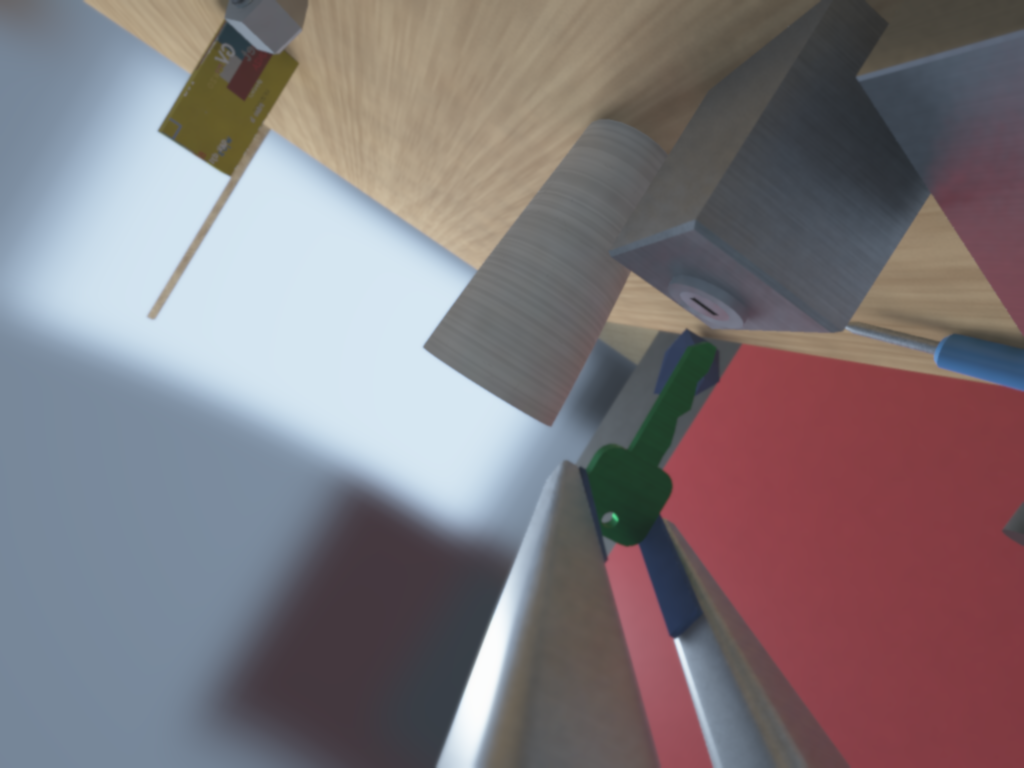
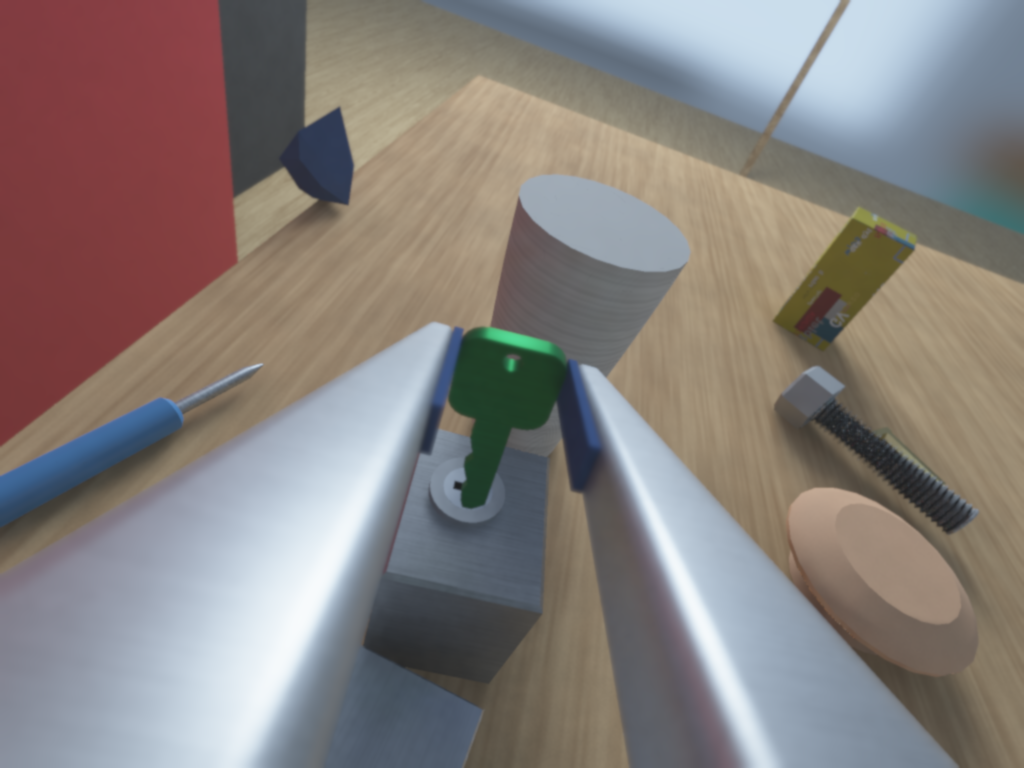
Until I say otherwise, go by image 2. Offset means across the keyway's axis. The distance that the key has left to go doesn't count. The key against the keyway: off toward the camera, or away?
toward the camera
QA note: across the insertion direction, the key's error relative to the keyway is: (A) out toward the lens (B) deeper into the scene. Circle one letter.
A
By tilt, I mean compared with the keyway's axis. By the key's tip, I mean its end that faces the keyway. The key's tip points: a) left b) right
b
